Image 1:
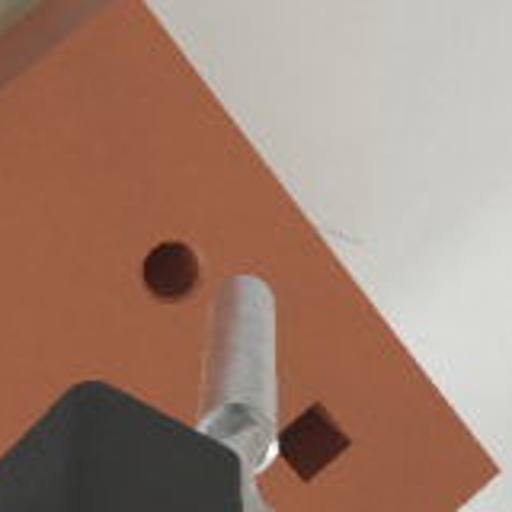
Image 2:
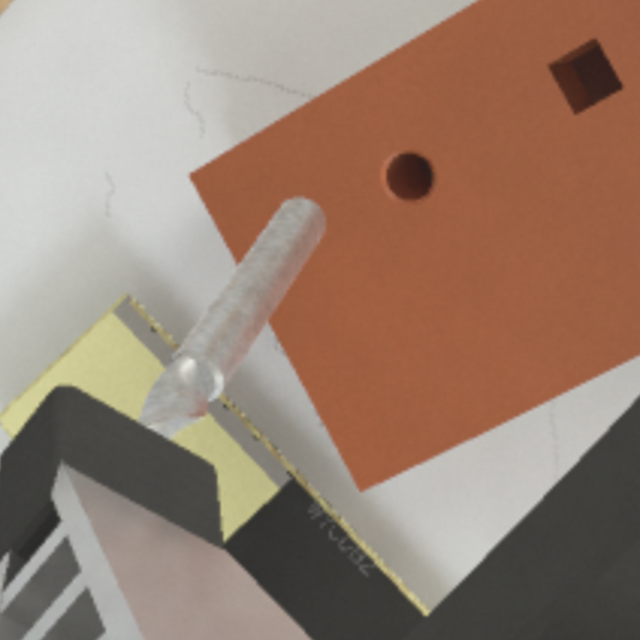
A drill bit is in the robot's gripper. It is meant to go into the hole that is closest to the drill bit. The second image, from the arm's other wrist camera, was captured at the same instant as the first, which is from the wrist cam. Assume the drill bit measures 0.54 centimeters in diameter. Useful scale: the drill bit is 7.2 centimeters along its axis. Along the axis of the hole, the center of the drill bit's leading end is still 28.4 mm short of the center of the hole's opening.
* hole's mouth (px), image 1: (172, 270)
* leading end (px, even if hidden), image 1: (241, 303)
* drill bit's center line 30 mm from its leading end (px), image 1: (236, 430)
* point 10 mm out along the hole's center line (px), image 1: (202, 294)
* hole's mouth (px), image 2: (408, 177)
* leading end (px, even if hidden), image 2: (303, 218)
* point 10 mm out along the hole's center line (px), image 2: (386, 185)
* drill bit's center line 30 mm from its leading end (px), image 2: (203, 365)
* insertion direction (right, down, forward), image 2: [0.43, -0.18, 0.89]
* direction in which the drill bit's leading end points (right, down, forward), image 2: [0.40, -0.50, 0.77]
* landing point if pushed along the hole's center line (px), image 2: (376, 190)
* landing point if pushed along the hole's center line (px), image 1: (150, 234)
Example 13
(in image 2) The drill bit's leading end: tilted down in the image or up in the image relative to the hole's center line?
up
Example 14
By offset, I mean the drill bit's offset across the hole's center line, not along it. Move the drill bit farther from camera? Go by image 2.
No
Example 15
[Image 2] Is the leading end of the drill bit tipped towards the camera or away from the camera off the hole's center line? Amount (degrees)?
towards, 8°
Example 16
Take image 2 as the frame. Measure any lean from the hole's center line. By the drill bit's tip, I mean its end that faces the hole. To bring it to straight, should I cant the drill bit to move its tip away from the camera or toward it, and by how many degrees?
Tip away from the camera, 8°
